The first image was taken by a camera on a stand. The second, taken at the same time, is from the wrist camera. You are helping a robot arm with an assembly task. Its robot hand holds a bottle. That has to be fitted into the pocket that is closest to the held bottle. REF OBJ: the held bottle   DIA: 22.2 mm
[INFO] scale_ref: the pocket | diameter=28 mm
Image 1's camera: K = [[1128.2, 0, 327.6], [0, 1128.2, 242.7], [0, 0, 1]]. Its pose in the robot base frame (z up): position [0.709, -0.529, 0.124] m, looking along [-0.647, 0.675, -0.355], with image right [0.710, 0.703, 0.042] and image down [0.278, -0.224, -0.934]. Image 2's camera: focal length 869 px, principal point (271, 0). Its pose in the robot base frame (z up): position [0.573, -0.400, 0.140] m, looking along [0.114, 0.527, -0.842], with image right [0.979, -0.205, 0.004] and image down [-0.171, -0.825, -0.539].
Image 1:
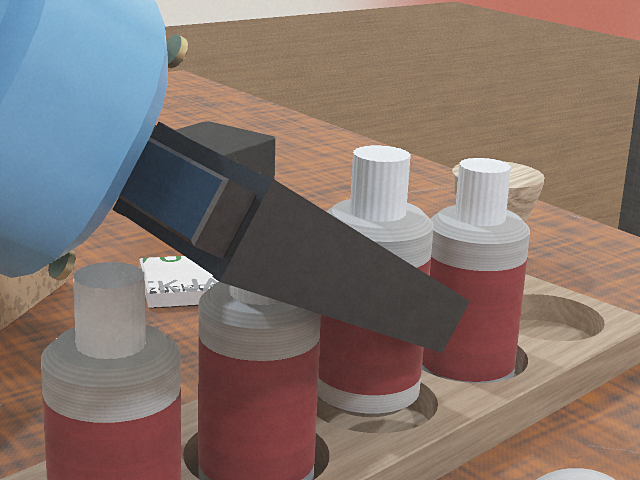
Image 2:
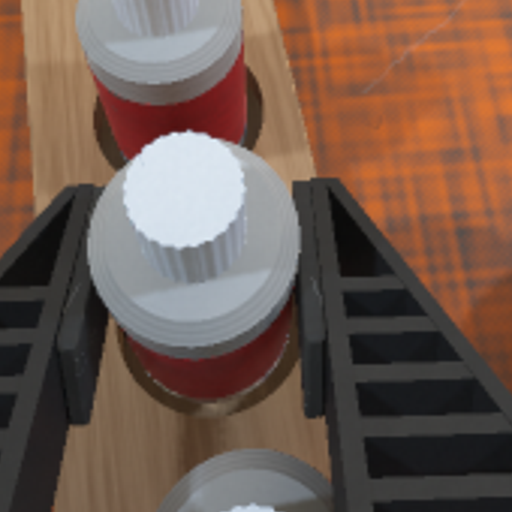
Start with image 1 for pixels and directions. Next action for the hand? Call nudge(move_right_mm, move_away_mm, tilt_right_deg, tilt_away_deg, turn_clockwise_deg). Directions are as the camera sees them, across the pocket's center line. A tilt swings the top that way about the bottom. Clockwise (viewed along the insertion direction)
nudge(1.2, 1.0, 0, 0, 0)
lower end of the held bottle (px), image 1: (365, 395)
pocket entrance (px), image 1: (371, 399)
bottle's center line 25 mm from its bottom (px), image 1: (373, 285)
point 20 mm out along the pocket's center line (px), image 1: (377, 312)
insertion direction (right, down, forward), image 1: [-0.04, 0.93, 0.35]
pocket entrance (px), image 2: (212, 311)
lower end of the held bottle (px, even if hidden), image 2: (212, 320)
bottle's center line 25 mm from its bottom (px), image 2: (201, 271)
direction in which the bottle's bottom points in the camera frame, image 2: [-0.01, 0.54, 0.84]
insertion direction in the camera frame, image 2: [0.00, 0.54, 0.84]
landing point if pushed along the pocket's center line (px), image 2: (212, 322)
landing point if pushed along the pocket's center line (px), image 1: (365, 401)
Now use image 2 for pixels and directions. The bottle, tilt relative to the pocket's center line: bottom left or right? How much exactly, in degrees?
0°
